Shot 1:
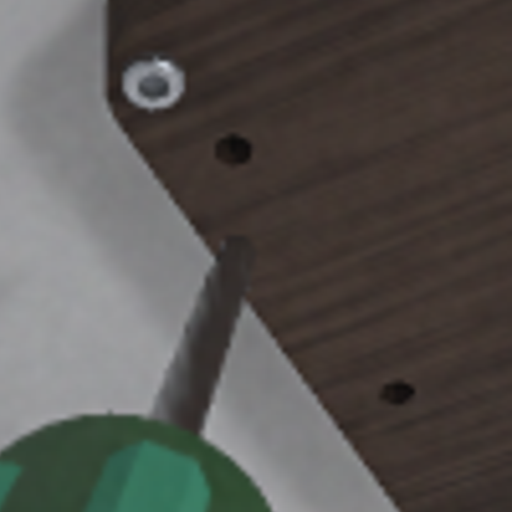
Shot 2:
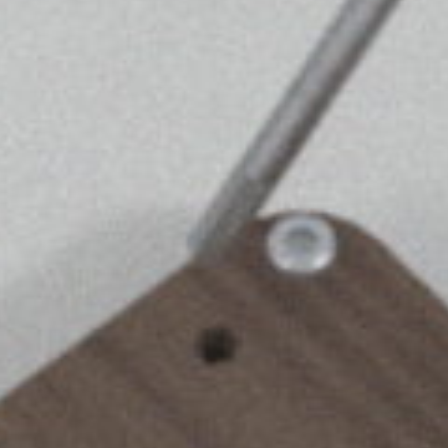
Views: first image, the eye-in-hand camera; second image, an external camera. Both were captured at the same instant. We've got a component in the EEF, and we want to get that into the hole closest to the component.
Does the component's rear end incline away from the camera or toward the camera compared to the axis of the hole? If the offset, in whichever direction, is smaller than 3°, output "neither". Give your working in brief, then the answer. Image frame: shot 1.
If it were straight, the component would be seen about 44° from end-on
It's seen about 12° from end-on
Its rear end leans 44 - 12 = 32° toward the camera, so its tip points away from the camera
=> toward
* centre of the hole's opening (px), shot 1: (233, 150)
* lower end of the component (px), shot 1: (237, 253)
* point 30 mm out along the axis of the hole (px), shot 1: (245, 393)
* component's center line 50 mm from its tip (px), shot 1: (182, 405)
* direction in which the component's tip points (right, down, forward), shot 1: [0.00, -0.38, 0.93]
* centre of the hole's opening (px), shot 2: (216, 345)
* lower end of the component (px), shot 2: (204, 253)
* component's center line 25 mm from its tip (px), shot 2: (352, 32)
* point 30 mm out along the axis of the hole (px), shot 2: (188, 132)
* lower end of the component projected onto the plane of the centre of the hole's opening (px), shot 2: (216, 344)
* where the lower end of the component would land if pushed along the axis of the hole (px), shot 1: (232, 150)
